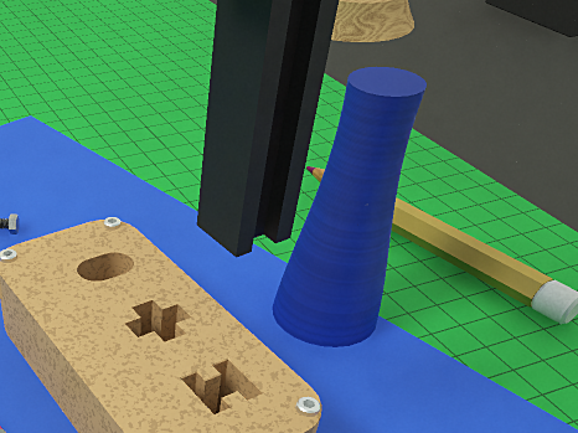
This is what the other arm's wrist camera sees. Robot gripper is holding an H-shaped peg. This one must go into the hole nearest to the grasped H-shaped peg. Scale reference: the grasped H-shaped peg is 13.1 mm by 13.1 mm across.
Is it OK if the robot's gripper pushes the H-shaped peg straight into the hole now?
Yes. It's lined up and straight, so push it straight in.
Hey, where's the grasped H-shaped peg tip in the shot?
[242, 234]
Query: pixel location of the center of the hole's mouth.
[221, 385]
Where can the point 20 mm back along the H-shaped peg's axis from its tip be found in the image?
[257, 134]
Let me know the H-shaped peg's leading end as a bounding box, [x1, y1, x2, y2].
[205, 214, 280, 256]
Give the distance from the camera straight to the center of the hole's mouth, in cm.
17.1 cm
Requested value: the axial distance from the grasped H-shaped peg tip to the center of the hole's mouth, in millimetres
41.1
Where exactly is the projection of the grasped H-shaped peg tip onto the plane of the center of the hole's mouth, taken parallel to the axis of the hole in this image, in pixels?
[220, 385]
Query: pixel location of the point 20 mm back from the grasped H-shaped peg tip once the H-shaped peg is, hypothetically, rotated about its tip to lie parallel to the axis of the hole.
[257, 134]
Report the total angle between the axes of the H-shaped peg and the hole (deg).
0
